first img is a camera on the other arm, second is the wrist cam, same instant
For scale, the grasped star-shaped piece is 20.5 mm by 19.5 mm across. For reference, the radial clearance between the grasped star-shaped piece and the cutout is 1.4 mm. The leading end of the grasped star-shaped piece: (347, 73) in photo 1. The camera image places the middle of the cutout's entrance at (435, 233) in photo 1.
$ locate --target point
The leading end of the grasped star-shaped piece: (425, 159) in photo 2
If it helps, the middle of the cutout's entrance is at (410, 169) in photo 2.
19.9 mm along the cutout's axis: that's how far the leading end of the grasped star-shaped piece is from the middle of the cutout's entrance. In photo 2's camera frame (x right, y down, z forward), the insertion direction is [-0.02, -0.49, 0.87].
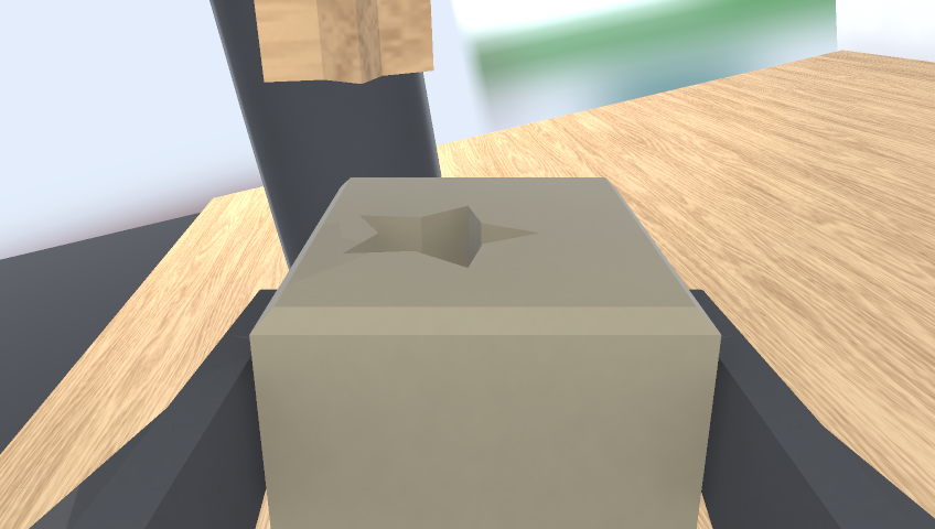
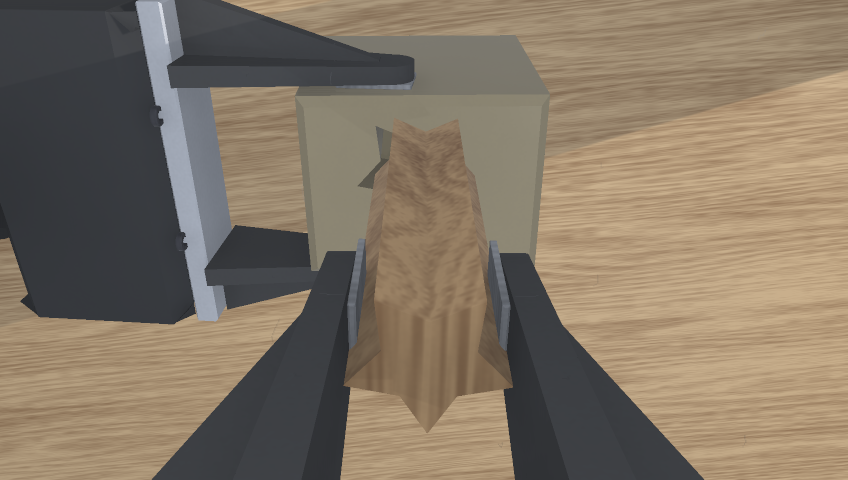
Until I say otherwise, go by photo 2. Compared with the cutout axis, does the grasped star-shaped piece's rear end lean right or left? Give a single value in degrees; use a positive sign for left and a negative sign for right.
0.7
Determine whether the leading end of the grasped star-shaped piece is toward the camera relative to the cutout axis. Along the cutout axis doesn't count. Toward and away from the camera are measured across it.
Yes
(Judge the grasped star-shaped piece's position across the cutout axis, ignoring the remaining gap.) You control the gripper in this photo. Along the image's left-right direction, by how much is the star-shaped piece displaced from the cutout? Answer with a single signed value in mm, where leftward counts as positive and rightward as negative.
-3 mm
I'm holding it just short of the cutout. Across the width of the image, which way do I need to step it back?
To the left.
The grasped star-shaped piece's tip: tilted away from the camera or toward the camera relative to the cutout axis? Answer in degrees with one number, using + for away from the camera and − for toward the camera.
1.7
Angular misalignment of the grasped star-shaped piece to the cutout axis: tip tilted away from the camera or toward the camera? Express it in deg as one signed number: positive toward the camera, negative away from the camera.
-1.7
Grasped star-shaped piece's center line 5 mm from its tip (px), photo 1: (343, 31)
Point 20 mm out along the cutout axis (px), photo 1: (433, 74)
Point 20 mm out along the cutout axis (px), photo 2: (411, 207)
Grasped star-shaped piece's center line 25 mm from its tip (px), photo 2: (426, 211)
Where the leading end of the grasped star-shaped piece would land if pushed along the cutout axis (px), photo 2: (423, 125)
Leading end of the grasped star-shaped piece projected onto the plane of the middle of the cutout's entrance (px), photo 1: (355, 226)
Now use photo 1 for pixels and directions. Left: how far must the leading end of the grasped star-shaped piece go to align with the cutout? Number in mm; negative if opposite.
-10
